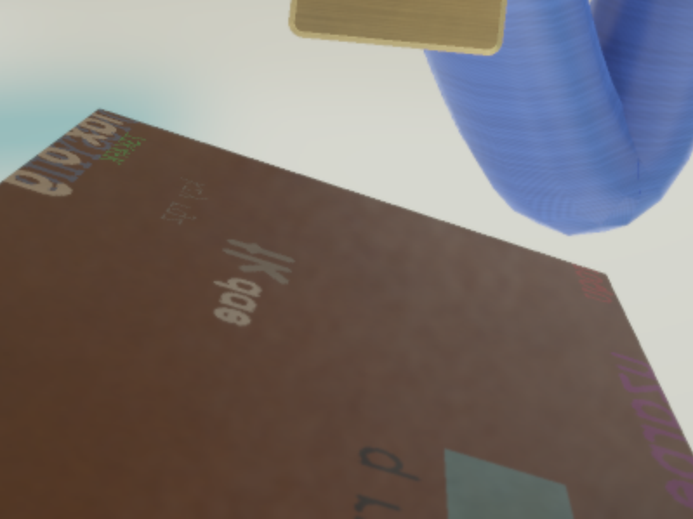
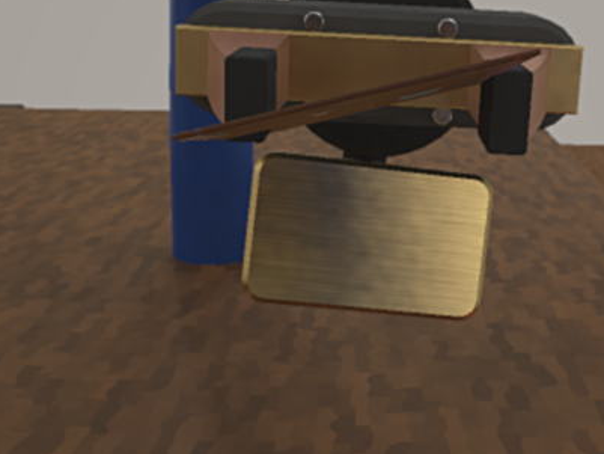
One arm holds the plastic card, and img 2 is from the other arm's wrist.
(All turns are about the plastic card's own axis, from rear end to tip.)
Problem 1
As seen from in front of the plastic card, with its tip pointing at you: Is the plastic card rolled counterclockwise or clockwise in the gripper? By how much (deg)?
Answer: Counterclockwise, 16.0 deg
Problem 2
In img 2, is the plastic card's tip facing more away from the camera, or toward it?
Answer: Toward
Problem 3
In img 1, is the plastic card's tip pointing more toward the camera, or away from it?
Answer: Away
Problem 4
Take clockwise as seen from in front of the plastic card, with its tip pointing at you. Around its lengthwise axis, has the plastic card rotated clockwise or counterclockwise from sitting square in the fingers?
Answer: Counterclockwise
